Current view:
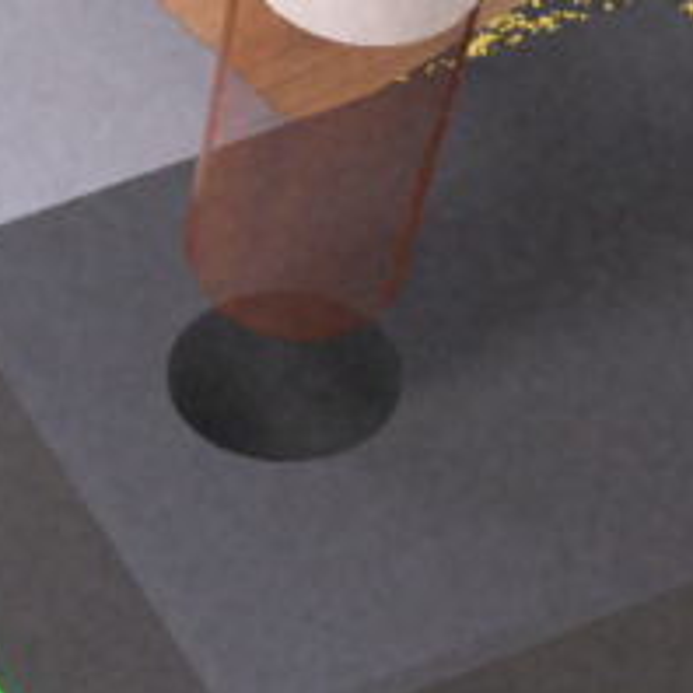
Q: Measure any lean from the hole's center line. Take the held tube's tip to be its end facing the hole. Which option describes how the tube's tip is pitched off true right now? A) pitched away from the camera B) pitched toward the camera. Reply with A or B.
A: A
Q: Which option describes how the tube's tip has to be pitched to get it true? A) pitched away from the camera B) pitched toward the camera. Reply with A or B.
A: B
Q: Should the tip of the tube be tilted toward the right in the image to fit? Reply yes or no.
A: yes
